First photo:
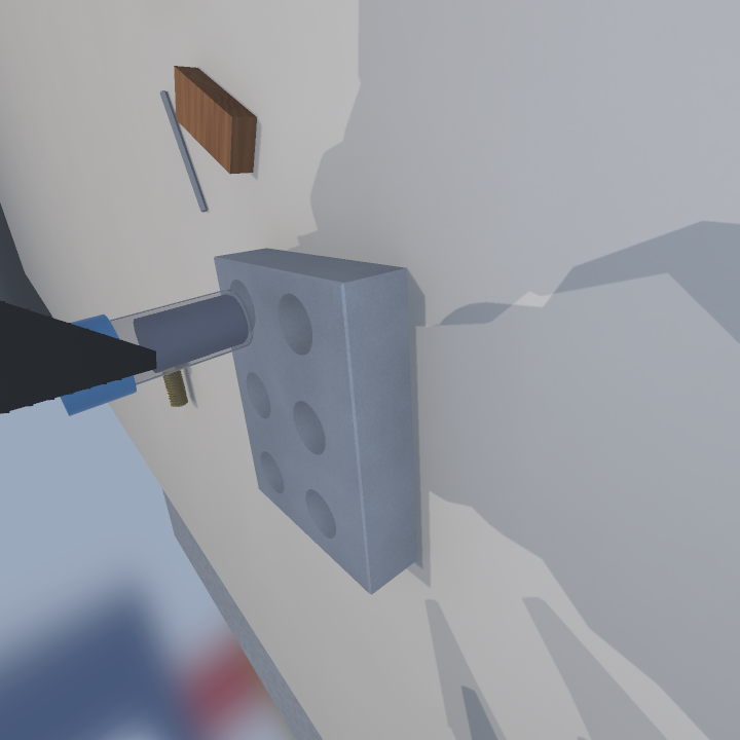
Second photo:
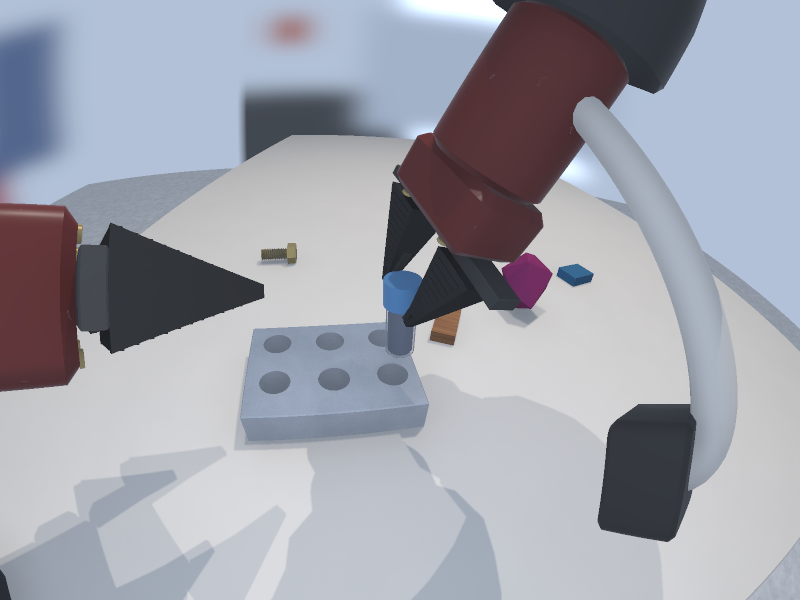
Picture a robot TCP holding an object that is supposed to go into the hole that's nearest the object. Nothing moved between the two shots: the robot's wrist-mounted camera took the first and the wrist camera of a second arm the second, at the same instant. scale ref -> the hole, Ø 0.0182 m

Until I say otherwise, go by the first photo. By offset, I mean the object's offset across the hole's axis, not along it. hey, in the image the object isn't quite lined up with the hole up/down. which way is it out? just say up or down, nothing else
up

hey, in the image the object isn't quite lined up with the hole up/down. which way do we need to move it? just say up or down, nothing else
down

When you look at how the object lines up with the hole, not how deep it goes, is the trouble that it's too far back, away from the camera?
Yes

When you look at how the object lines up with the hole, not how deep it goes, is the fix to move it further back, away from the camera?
No

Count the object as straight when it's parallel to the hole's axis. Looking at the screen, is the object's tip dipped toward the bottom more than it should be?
No

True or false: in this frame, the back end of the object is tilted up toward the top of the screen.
False
